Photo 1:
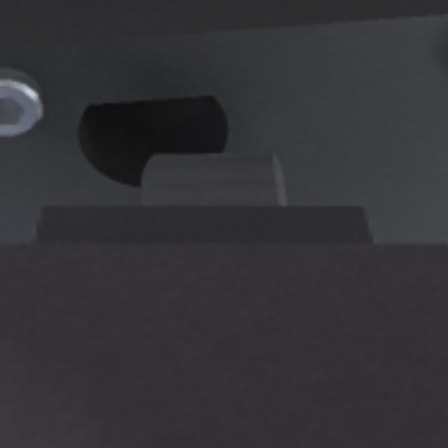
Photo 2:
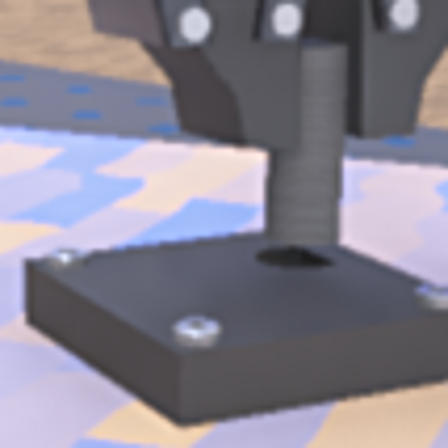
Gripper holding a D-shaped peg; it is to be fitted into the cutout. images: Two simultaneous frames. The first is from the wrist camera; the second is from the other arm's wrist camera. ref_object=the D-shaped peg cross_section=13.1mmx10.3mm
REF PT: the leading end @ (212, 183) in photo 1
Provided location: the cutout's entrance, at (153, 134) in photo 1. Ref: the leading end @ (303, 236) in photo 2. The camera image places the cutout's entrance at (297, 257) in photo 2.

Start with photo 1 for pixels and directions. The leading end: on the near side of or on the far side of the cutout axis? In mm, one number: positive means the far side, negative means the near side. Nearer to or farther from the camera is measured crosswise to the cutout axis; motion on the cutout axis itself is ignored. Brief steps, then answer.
Photo 1: leading end at (212, 183), cutout at (153, 134)
Photo 2: leading end at (303, 236), cutout at (297, 257)
Let g be the gap along the axis, d the offset away from photo 1's camera, and s the offset to the right in photo 1
s ≈ 5.1 mm
In photo 1 it looks 4.8 mm out along the axis: 0.67 g + 0.74 d - 0.03 s = 4.8
In photo 2 it looks 3.3 mm out along the axis: 0.96 g - 0.14 d - 0.22 s = 3.3
Solving: g = 4.9 mm, d = 2.2 mm
Answer: 2.2
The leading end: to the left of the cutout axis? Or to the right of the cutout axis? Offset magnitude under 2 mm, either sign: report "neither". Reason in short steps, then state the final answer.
Leading end at (212, 183), cutout at (153, 134)
Gap along the axis ≈ 4.9 mm
Pushed straight in, it lands at (208, 147)
Its miss has a component of 53.6 px right
Scale that way ≈ 10.55 px/mm
Offset = 53.6 / 10.55 = 5.1 mm
Answer: Right
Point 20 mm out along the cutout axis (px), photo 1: (162, 299)
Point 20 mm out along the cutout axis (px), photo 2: (301, 136)
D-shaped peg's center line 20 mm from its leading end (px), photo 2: (308, 112)
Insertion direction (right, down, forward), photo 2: [-0.01, 0.95, 0.32]
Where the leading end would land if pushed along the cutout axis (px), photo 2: (302, 266)
